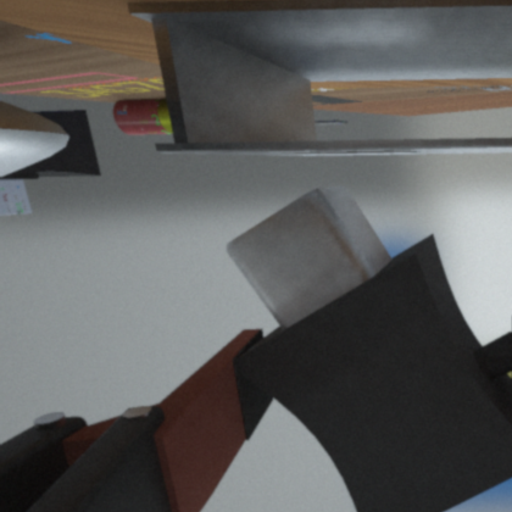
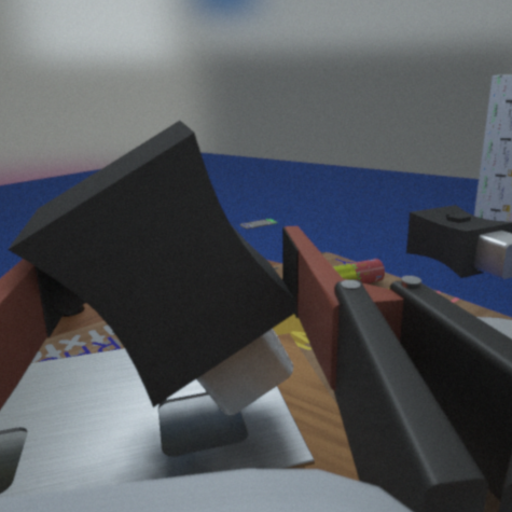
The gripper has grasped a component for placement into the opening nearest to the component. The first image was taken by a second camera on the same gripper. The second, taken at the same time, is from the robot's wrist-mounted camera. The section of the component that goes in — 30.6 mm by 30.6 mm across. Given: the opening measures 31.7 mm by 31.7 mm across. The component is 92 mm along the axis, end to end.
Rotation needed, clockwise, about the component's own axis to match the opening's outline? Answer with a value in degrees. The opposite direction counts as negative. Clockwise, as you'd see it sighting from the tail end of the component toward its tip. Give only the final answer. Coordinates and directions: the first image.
-1
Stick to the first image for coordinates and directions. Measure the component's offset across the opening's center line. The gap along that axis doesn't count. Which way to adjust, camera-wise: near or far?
Near.
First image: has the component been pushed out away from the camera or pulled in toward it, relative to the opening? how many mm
pushed out away from the camera, 7.8 mm
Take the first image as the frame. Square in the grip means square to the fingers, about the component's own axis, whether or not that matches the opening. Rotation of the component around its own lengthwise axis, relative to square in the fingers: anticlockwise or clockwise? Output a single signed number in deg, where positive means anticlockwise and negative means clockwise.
9
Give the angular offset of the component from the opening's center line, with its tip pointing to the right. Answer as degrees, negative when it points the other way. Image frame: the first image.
-27
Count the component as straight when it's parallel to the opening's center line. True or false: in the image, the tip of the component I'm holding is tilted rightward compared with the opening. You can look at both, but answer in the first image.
False
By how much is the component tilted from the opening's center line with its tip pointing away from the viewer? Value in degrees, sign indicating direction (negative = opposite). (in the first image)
11
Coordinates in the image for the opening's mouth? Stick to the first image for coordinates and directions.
[356, 152]
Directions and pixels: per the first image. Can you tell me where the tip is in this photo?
[288, 213]
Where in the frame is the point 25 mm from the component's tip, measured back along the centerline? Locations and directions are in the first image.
[339, 289]
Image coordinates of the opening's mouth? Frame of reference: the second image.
[201, 419]
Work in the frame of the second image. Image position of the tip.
[252, 372]
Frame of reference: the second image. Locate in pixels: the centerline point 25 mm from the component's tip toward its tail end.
[219, 327]
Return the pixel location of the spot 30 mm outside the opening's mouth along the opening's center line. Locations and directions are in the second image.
[196, 351]
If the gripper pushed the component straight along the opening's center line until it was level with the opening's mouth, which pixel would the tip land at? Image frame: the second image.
[253, 406]
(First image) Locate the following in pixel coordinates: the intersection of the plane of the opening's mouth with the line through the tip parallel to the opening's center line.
[280, 153]
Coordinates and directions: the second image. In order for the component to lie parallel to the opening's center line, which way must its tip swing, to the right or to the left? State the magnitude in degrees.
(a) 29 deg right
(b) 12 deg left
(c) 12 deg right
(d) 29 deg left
d
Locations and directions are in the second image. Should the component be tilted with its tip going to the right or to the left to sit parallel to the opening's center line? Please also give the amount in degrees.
Left, 29 deg
